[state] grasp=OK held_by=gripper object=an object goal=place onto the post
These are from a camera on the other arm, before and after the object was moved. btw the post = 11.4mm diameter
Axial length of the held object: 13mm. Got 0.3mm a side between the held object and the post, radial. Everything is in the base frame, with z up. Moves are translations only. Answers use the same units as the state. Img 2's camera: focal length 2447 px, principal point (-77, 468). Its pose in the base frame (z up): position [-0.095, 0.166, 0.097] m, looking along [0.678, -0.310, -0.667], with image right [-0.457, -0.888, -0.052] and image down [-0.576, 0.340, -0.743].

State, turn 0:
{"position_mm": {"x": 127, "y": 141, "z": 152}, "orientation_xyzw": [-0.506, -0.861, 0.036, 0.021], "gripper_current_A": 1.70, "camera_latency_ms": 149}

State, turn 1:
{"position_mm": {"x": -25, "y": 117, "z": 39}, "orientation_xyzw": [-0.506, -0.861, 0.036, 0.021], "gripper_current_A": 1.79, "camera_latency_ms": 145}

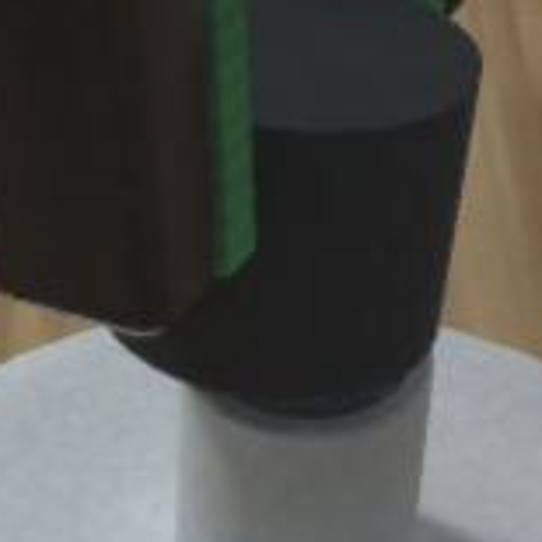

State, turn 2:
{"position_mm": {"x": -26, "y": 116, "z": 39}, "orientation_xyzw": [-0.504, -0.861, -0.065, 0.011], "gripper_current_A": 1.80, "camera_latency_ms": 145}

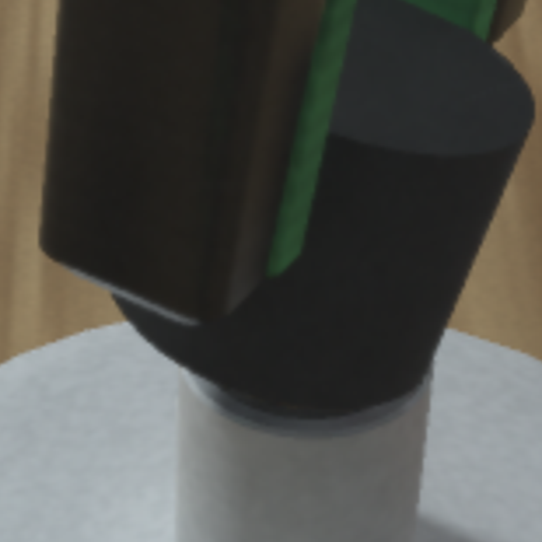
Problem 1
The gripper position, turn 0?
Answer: {"x": 127, "y": 141, "z": 152}
